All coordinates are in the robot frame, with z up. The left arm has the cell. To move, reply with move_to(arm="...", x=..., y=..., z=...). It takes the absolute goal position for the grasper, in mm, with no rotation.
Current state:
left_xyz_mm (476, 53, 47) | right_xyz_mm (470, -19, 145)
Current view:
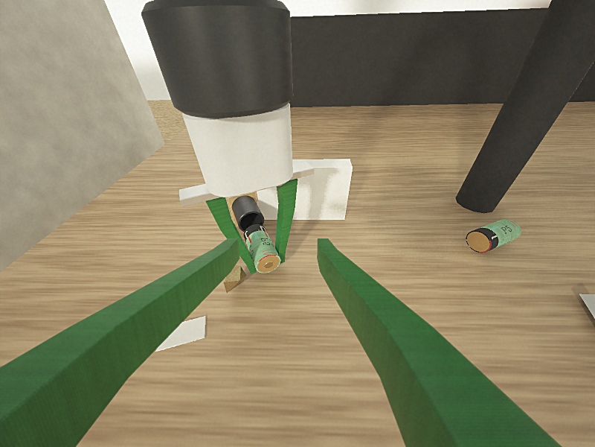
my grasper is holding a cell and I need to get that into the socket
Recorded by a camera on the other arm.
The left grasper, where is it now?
(476, 53, 47)
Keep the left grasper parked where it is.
move_to(arm="left", x=476, y=53, z=47)
